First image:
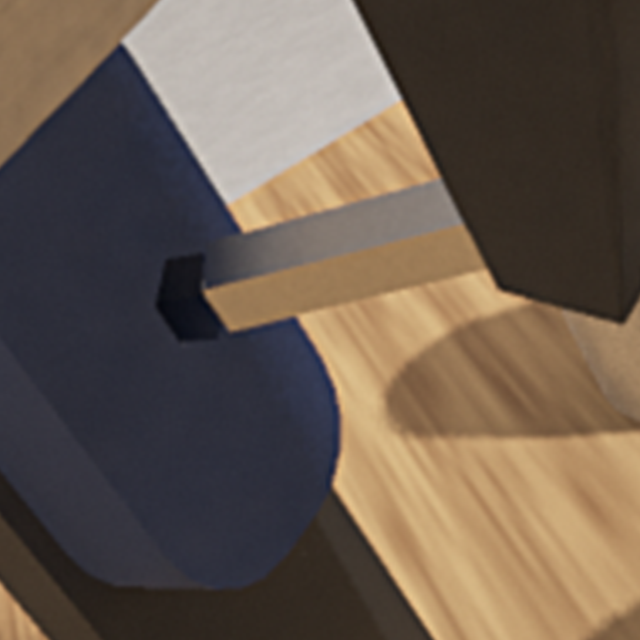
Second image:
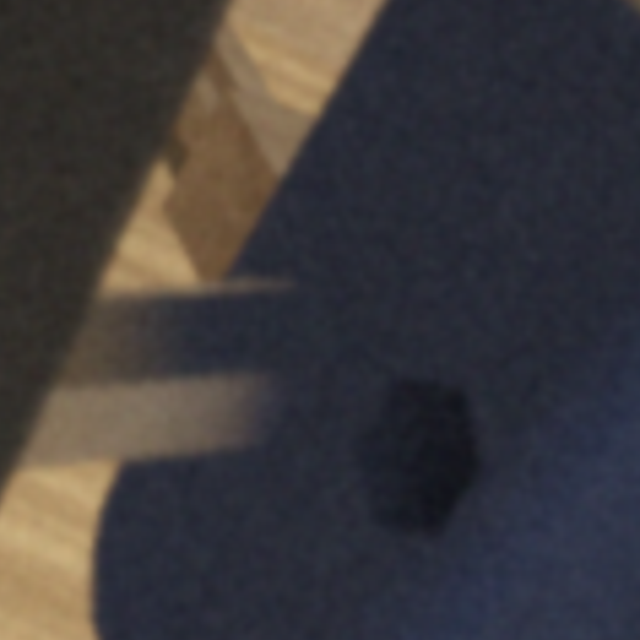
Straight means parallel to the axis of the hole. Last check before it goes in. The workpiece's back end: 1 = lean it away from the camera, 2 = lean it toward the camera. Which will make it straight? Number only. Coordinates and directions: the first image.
2
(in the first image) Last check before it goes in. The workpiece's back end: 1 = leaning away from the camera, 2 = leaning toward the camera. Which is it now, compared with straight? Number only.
1
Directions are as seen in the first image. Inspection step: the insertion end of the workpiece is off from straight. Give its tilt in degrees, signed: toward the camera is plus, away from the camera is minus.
9°
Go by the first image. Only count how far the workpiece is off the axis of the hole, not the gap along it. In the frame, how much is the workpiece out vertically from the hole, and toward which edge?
0.9 mm, toward the top edge
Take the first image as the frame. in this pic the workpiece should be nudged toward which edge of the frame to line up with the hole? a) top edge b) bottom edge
b
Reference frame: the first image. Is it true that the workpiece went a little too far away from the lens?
No
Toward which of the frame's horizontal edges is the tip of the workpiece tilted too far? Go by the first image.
Toward the bottom edge
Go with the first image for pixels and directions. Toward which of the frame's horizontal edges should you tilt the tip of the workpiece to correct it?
Toward the top edge
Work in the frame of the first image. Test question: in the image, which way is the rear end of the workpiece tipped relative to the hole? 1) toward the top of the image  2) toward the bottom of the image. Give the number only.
1
